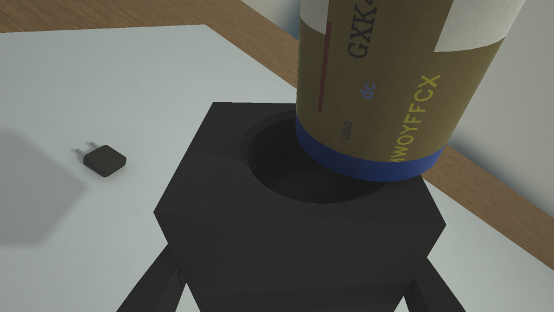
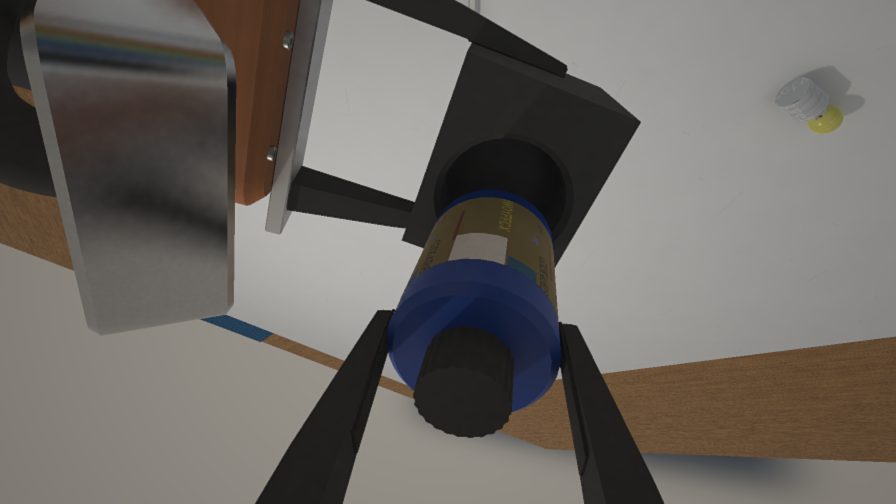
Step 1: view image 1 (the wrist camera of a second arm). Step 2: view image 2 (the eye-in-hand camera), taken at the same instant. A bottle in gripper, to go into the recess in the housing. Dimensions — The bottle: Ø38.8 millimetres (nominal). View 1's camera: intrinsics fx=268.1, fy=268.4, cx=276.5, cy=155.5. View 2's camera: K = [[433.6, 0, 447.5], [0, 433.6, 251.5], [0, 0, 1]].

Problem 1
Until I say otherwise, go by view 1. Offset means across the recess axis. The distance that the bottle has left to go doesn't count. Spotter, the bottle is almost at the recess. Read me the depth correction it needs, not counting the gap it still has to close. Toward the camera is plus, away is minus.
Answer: +4.4 mm
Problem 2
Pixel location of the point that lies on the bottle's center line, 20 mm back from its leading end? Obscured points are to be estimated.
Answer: [381, 67]
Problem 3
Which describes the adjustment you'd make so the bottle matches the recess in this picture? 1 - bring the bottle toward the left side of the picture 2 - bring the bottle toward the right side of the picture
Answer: 1
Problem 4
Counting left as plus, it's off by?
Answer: -12.8 mm
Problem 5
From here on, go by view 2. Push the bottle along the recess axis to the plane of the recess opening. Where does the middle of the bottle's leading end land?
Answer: [491, 238]
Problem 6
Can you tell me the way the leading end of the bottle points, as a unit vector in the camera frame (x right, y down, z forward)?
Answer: [0.17, -0.48, 0.86]
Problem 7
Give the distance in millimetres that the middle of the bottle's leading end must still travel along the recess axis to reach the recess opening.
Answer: 3.0 mm
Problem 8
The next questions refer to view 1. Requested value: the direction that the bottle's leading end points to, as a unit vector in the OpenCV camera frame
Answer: [0.02, 0.73, 0.69]
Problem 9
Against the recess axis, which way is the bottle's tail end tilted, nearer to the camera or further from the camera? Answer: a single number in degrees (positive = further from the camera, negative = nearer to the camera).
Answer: -5
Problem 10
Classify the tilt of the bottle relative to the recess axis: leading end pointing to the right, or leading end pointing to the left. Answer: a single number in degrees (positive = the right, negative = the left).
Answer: -1
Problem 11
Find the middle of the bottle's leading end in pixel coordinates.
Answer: [363, 134]
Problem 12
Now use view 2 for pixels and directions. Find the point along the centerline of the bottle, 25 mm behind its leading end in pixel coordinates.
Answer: [483, 285]
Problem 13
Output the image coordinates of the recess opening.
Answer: [502, 202]
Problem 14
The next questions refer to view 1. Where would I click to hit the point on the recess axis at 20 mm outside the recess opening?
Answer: [321, 79]
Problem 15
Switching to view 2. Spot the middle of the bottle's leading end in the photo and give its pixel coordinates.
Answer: [491, 243]
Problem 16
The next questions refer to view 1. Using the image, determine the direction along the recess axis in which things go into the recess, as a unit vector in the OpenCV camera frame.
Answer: [0.02, 0.78, 0.62]
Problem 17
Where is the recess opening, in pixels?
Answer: [315, 146]
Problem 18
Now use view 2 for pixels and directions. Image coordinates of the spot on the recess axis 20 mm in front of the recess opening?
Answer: [503, 232]
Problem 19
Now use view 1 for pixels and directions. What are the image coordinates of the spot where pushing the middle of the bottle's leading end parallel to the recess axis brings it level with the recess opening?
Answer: [361, 143]
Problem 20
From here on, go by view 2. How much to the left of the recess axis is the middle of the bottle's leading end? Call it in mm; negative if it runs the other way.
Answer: +3.6
